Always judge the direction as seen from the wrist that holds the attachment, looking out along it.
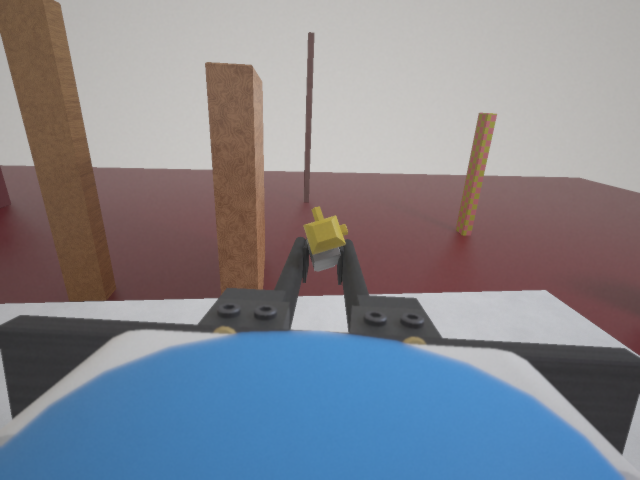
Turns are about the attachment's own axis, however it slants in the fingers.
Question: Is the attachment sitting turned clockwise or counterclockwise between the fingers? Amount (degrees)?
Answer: counterclockwise, 20.3 deg
